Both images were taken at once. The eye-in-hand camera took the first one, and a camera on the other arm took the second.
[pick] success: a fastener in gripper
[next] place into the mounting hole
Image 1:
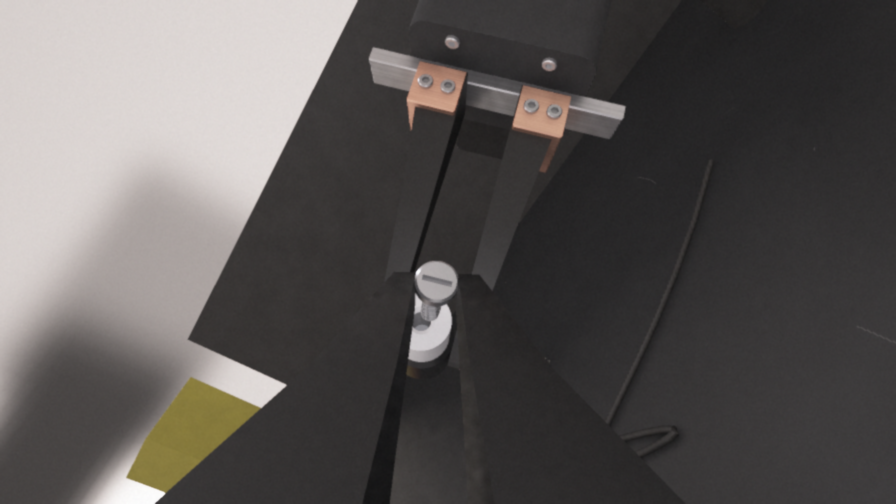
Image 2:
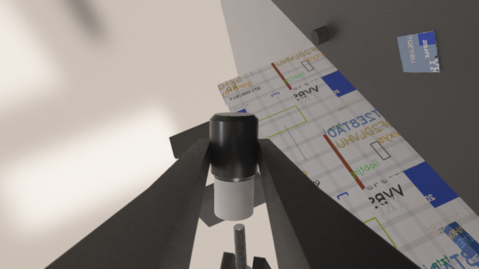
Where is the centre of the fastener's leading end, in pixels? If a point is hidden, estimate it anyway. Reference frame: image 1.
(429, 312)
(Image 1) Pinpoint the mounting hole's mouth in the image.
(421, 320)
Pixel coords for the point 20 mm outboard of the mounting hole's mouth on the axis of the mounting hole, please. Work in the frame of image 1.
(419, 297)
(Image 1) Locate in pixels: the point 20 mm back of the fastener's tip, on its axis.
(435, 288)
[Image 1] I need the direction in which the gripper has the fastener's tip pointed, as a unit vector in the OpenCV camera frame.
[-0.10, 0.38, 0.92]
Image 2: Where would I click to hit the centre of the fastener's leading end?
(239, 226)
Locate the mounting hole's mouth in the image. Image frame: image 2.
(234, 211)
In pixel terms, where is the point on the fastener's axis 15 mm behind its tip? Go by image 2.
(240, 258)
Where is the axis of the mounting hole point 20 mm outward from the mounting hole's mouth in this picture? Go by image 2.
(233, 253)
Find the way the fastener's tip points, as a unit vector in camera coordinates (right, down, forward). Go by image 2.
[-0.05, -0.98, -0.17]
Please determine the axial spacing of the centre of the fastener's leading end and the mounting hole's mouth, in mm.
6.3 mm
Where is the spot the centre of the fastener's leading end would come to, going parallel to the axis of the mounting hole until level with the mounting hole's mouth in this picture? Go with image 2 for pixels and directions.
(239, 212)
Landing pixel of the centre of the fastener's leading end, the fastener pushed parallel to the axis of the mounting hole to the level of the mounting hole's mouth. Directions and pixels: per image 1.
(429, 318)
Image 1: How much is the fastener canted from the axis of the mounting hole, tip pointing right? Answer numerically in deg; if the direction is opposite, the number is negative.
-3
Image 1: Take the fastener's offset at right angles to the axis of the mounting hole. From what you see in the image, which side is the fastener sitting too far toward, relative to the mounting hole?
The right
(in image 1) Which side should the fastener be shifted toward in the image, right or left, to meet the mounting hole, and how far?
Left, 2.4 mm
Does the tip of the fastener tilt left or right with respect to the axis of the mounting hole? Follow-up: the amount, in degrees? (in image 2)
Left, 3°
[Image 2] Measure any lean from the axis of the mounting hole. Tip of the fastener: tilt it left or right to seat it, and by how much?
Right by 3°
